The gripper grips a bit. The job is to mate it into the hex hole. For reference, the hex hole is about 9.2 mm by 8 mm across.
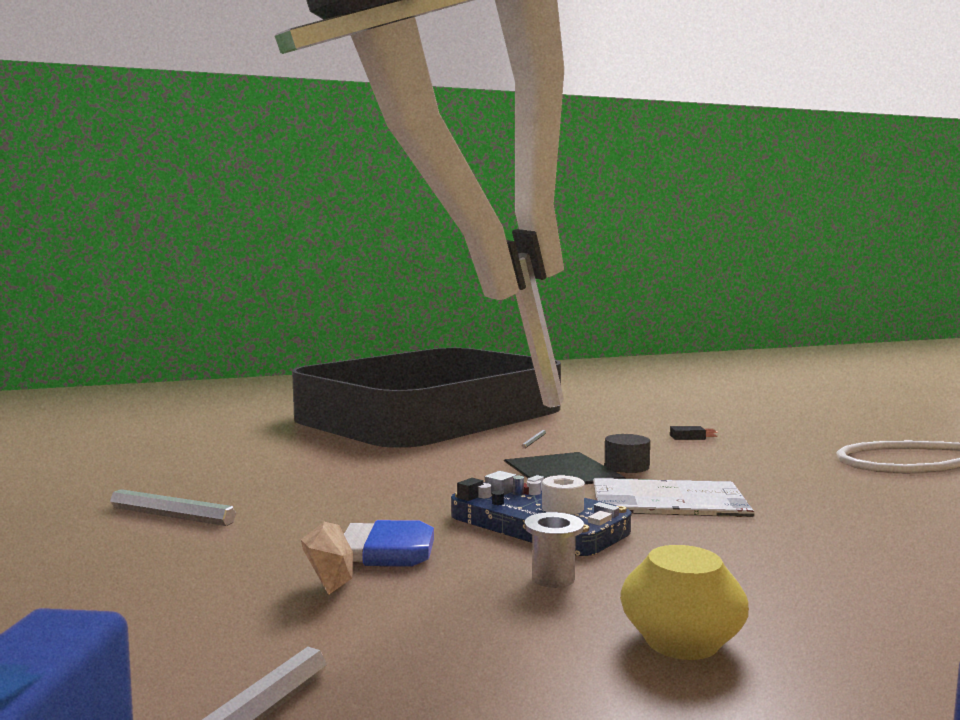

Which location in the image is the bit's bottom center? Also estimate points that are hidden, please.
(554, 403)
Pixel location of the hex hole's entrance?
(563, 481)
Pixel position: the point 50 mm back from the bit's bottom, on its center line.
(526, 291)
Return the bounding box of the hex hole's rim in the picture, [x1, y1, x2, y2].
[553, 478, 573, 484]
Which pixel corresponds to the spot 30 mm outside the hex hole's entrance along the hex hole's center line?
(564, 411)
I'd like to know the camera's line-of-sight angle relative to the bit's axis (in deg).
62 degrees
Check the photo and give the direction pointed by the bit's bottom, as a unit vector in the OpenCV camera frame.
[0.25, 0.88, 0.40]
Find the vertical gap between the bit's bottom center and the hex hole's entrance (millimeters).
34 mm
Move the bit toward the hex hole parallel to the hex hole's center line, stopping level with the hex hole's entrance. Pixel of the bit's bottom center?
(553, 483)
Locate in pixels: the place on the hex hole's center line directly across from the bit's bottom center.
(564, 401)
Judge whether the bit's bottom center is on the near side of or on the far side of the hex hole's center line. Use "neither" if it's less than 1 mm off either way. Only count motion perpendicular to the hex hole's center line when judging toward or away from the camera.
near side
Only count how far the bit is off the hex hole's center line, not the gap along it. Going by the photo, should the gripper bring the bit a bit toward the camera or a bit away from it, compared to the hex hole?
A bit away from the camera, 3 mm.
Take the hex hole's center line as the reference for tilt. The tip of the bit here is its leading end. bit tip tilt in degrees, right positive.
13
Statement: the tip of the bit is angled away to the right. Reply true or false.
true
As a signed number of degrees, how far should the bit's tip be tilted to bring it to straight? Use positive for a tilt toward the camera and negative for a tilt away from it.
+17°
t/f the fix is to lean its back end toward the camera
false
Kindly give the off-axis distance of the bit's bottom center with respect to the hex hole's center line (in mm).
5 mm
